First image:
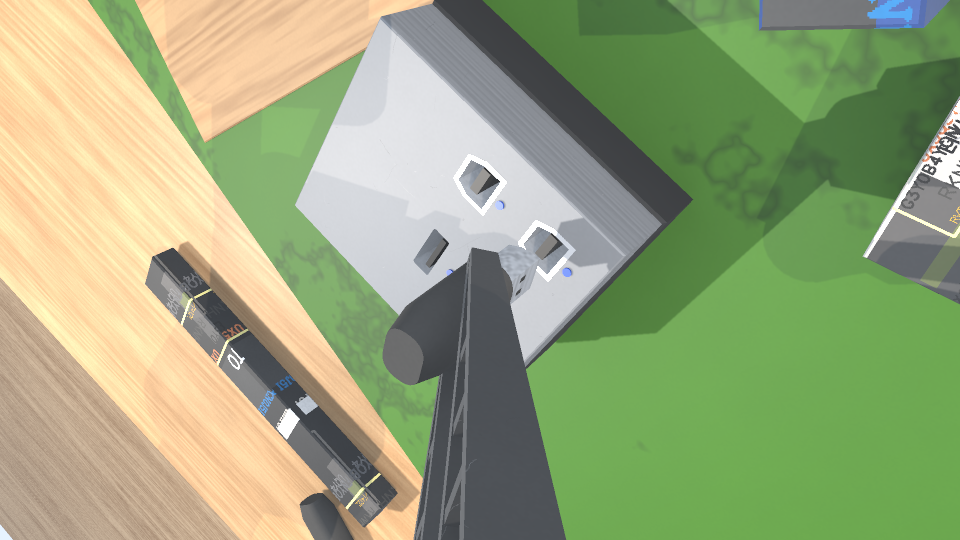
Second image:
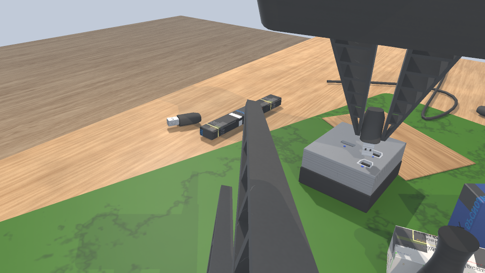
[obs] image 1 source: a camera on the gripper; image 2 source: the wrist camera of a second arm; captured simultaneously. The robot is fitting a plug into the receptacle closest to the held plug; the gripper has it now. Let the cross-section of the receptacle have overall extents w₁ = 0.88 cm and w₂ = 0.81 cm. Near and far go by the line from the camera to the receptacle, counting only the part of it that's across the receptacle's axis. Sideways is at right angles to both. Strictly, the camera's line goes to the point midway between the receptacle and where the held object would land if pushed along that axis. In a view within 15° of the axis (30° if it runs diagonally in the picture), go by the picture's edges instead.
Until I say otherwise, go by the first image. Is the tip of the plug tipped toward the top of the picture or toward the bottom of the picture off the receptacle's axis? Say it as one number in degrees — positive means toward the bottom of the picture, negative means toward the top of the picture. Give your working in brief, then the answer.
Tip at (520, 263)
30 mm back along its center line: (429, 335)
If it were straight, that would be at (429, 330)
The difference has a component of 4.2 px toward the bottom of the picture
At about 5.72 px/mm, that's 4.2 / 5.72 = 0.7 mm
Its rear end leans asin(0.7 / 30) = 1° that way, so its tip points toward the top of the picture
=> -1
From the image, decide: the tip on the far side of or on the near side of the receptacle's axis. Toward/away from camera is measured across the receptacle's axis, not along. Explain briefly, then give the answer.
The first image: tip at (520, 263), receptacle at (544, 248)
The second image: tip at (367, 153), receptacle at (365, 163)
Let g be the gap along the axis, d the offset away from the first image's camera, and s the offset downward in the first image
s ≈ -0.3 mm
In the first image it looks 5.5 mm out along the axis: 0.63 g + 0.78 d = 5.5
In the second image it looks -0.6 mm across the axis (right is positive): -0.89 d - 0.46 s = -0.6
Solving: g = 7.7 mm, d = 0.8 mm
=> far side
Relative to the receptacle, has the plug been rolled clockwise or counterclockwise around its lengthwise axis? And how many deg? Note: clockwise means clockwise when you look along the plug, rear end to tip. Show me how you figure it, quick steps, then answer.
Across its tip, its midline runs from (506, 254) to (535, 273)
Matched to the receptacle, that would run from (508, 251) to (533, 276)
So it's rolled about 16° counterclockwise
=> 16° counterclockwise
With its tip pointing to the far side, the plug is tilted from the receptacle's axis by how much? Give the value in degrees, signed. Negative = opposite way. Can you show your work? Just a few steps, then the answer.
If it were straight, the plug would be seen about 41° from end-on
It's seen about 43° from end-on
Its rear end leans 43 - 41 = 2° to the far side, so its tip points to the near side
=> -2
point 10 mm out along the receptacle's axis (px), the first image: (518, 267)
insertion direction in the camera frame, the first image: [0.57, -0.39, 0.72]
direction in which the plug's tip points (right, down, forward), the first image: [0.57, -0.43, 0.70]
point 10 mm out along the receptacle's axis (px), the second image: (368, 152)
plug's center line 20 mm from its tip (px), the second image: (371, 130)
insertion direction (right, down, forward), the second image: [-0.04, 0.88, 0.48]
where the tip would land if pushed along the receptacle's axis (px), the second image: (365, 162)
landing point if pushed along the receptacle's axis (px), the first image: (540, 249)
